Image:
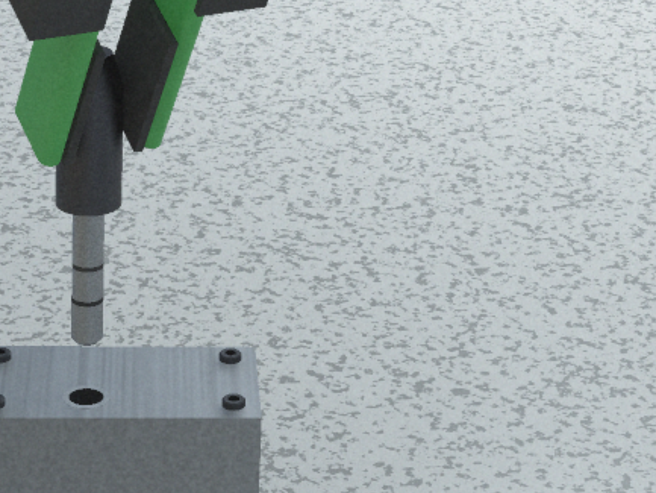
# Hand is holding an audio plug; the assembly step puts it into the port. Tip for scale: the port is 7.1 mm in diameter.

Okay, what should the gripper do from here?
It's lined up and straight, so slide it straight in.
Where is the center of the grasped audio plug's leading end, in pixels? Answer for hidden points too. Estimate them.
(86, 340)
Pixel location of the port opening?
(86, 397)
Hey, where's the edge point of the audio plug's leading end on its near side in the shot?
(86, 345)
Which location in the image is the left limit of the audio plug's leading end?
(75, 340)
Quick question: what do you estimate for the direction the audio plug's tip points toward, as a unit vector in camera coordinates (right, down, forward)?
[-0.04, 0.96, 0.27]
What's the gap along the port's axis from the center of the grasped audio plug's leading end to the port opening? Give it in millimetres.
12.6 mm
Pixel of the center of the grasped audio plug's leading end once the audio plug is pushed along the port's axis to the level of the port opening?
(86, 397)
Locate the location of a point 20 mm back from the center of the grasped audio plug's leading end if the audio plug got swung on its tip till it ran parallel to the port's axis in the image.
(88, 249)
